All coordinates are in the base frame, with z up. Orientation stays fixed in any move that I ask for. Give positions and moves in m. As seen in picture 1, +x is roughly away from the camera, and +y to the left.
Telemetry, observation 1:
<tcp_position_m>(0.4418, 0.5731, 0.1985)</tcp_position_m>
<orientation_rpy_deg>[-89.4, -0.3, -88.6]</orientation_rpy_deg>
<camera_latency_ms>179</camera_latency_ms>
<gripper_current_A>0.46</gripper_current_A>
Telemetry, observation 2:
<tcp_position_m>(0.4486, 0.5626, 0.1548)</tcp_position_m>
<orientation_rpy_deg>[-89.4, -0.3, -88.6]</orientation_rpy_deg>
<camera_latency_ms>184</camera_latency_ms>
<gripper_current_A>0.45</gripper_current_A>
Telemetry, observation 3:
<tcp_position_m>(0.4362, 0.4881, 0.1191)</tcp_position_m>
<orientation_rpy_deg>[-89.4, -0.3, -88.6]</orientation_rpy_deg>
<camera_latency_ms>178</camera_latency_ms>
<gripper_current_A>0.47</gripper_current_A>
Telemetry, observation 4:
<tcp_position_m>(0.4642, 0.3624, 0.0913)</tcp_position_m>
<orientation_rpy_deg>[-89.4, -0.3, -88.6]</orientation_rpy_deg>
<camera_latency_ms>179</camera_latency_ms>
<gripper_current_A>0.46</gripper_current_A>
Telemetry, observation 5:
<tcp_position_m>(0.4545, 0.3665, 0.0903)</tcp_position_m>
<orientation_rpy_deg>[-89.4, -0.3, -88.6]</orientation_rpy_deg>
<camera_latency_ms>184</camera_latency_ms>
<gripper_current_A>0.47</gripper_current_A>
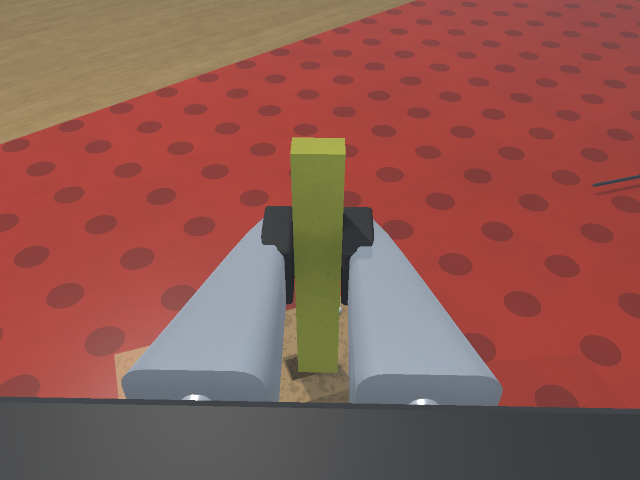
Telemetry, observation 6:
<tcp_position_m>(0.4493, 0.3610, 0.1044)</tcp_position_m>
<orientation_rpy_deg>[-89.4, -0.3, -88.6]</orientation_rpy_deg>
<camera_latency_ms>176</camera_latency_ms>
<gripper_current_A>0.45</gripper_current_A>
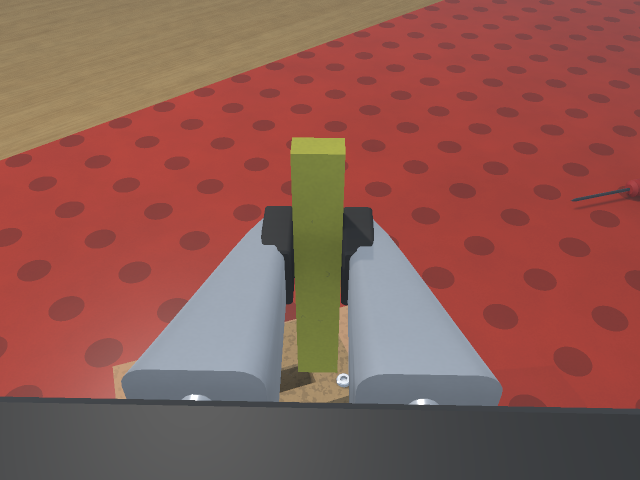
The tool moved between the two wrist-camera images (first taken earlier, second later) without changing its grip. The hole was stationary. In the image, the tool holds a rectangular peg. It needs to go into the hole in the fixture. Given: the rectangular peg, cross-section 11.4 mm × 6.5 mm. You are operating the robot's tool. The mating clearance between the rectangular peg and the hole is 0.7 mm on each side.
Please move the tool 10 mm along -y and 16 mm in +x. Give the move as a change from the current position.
(0.0160, -0.0100, 0.0000)

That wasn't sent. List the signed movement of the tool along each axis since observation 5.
(-0.0052, -0.0055, 0.0141)
